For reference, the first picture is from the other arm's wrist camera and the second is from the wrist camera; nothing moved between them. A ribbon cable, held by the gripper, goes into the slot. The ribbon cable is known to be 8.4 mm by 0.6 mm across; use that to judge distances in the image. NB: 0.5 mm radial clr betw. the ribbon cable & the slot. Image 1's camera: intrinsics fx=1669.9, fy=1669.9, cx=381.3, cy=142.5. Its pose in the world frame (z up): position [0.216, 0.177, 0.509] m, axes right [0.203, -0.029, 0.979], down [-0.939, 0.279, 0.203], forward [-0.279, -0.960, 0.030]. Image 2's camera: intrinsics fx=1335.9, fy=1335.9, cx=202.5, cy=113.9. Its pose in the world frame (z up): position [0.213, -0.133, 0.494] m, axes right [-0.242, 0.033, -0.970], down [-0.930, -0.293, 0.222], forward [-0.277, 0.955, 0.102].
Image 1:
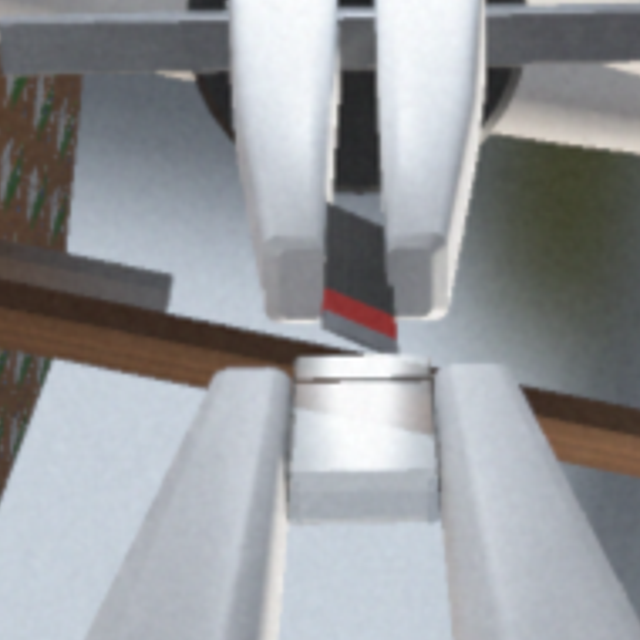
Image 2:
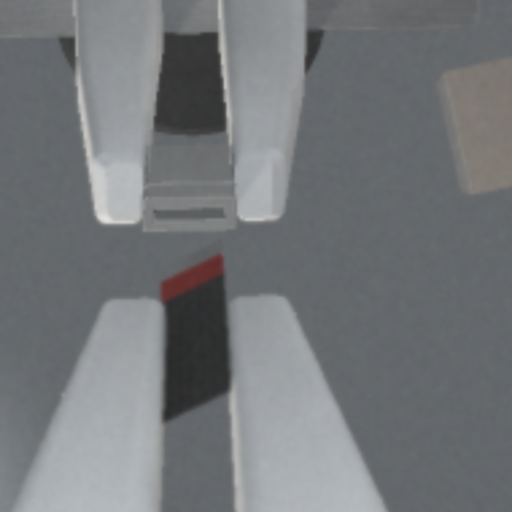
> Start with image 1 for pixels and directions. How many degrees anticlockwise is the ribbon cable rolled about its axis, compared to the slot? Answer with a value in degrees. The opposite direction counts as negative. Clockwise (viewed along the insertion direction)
26
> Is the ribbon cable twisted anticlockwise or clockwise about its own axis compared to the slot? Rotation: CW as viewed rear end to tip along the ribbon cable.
Anticlockwise
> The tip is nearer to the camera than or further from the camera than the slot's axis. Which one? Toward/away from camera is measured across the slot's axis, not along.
Further
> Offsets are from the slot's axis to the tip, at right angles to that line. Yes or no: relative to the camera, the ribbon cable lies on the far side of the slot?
Yes
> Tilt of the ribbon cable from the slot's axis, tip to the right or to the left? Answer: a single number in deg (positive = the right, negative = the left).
1
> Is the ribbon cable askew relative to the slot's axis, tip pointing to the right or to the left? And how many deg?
1 degree right
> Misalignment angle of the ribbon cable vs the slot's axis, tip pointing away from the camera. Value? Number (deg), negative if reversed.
0
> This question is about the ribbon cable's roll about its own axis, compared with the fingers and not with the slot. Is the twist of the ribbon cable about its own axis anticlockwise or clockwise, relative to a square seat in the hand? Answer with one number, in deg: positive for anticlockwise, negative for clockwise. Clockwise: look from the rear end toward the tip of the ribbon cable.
26
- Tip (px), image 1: (360, 343)
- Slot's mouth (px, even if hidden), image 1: (363, 378)
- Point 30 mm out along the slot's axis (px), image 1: (362, 264)
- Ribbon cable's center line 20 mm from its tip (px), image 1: (358, 270)
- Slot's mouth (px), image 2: (189, 214)
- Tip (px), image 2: (191, 256)
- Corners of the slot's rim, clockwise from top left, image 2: (154, 210), (224, 208), (224, 219), (154, 220)
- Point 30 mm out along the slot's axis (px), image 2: (188, 310)
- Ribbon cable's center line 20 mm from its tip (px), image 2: (193, 325)
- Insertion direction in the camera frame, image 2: [-0.01, -0.28, 0.96]
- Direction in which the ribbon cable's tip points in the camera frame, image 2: [-0.02, -0.28, 0.96]
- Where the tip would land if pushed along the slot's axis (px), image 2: (191, 223)
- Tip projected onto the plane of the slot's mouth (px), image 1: (360, 391)
